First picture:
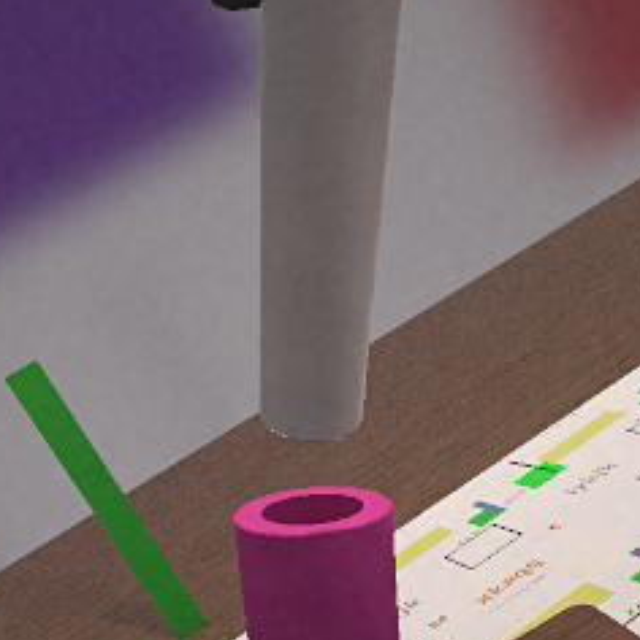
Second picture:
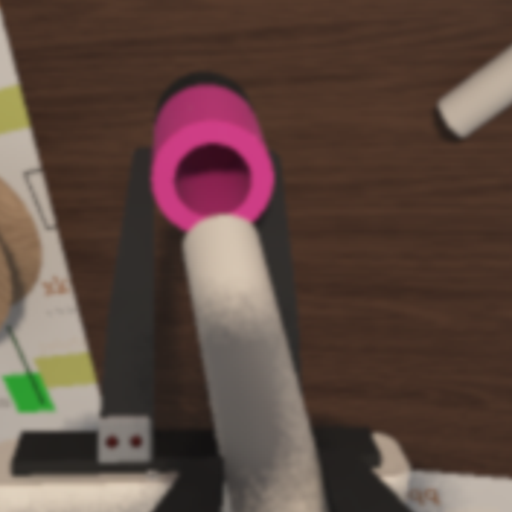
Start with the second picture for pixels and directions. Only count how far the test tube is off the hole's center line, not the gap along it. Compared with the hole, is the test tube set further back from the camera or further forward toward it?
Further back
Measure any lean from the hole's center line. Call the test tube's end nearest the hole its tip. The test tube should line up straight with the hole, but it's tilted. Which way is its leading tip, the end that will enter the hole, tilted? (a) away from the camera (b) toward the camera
b
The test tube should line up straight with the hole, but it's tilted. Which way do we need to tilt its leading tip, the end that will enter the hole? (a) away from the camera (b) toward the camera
a
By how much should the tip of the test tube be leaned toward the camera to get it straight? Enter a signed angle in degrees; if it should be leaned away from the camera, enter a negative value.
-20.2°
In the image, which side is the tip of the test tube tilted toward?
Left
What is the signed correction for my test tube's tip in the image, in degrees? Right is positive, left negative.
3.4°
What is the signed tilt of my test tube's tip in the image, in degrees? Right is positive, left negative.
-3.4°
